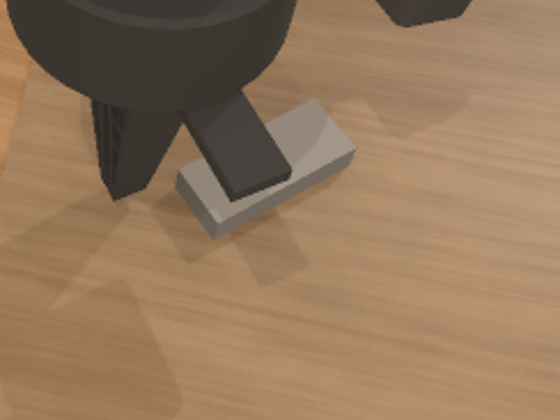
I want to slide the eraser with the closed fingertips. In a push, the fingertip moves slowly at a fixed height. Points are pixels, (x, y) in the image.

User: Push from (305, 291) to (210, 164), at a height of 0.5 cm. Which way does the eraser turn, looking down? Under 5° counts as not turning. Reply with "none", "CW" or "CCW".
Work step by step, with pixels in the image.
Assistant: In the image, it goes mostly up.
The center of mass is at (265, 167).
The push's line passes left of the center of mass.
Pushing up, left of the center of mass, turns it clockwise.
Answer: CW
